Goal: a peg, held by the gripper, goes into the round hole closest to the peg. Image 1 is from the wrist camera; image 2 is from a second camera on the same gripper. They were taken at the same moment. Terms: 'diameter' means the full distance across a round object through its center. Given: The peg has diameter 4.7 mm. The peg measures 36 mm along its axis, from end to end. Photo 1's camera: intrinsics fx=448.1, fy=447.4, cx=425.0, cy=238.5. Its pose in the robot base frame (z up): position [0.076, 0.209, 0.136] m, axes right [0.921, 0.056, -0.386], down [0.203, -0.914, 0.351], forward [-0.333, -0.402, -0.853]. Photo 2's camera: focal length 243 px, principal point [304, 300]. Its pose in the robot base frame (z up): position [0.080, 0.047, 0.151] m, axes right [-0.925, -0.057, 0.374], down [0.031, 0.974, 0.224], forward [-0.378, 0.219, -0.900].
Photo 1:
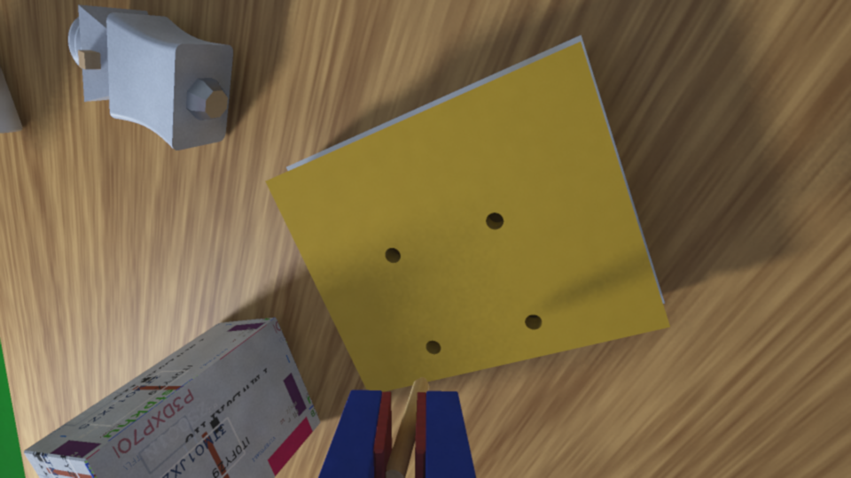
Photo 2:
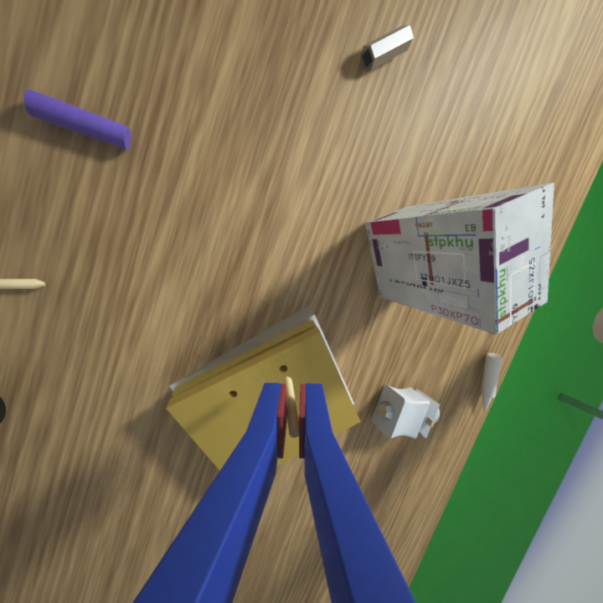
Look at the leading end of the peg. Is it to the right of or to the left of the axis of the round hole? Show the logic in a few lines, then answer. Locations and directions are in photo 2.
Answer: Tip at [287, 377], round hole at [283, 368]
Gap along the axis ≈ 13.3 mm
Pushed straight in, it lands at [283, 364]
Its miss has a component of 1.3 px to the right
Scale that way ≈ 1.69 px/mm
Offset = 1.3 / 1.69 = 0.8 mm
So: Right
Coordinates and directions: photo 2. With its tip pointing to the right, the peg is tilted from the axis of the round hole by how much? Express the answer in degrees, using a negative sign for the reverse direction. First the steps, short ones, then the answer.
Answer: Tip at [287, 377]
30 mm back along its center line: [293, 420]
If it were straight, that would be at [297, 419]
The difference has a component of 4.3 px to the left
At about 2.35 px/mm, that's 4.3 / 2.35 = 1.8 mm
Its back end leans asin(1.8 / 30) = 3° that way, so its tip points to the right
So: 3
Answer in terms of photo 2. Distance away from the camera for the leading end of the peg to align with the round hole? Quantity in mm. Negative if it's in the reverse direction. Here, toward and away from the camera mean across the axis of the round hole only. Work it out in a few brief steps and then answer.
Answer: Photo 2: tip at [287, 377], round hole at [283, 368]
Photo 1: tip at [423, 380], round hole at [433, 347]
Let g be the gap along the axis, d the offset away from photo 2's camera, and s the offset to the right in photo 2
s ≈ 0.8 mm
In photo 2 it looks 5.0 mm out along the axis: 0.57 g + 0.82 d = 5.0
In photo 1 it looks 9.9 mm out along the axis: 0.55 g - 0.73 d + 0.4 s = 9.9
Solving: g = 13.3 mm, d = -3.1 mm
So: 3.1
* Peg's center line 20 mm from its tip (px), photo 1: [409, 426]
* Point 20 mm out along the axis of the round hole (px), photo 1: [418, 384]
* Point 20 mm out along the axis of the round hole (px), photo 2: [288, 390]
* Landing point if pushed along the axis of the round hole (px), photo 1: [432, 355]
